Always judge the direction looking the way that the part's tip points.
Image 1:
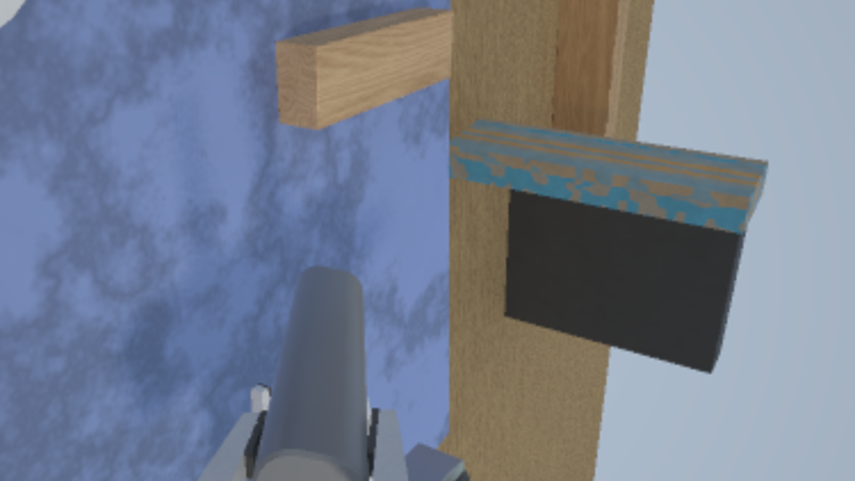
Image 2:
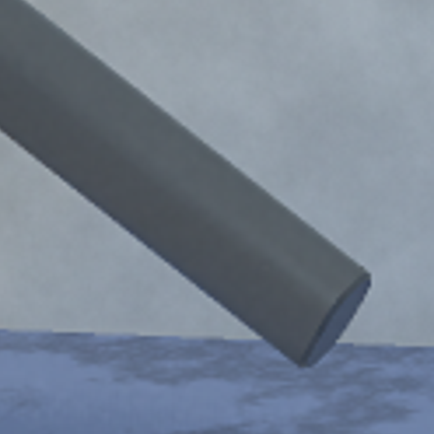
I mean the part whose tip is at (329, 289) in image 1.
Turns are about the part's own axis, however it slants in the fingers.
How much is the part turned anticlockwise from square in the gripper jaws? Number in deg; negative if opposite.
-15.9

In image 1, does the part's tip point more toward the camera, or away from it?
Away

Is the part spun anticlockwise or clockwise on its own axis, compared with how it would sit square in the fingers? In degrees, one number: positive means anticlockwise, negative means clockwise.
-15.9
